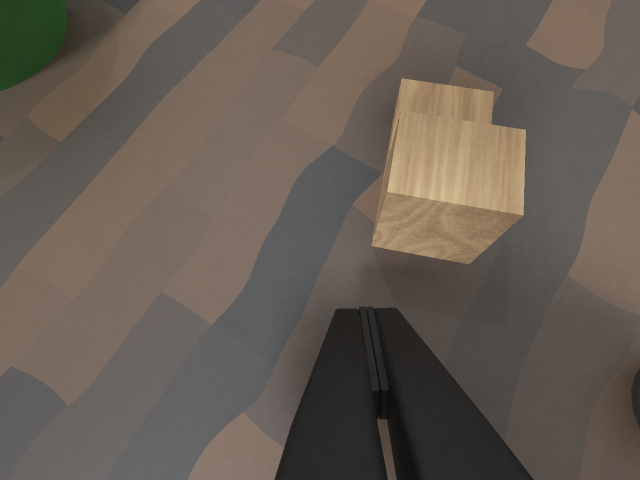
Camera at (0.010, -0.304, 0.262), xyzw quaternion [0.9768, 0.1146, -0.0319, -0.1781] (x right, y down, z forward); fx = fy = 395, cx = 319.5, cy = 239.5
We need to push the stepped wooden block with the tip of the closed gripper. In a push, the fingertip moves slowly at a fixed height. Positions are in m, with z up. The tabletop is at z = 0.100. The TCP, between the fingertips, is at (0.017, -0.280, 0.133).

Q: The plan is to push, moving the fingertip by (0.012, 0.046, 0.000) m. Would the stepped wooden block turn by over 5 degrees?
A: No.

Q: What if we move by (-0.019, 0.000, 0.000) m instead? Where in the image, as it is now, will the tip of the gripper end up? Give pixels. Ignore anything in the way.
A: (307, 305)
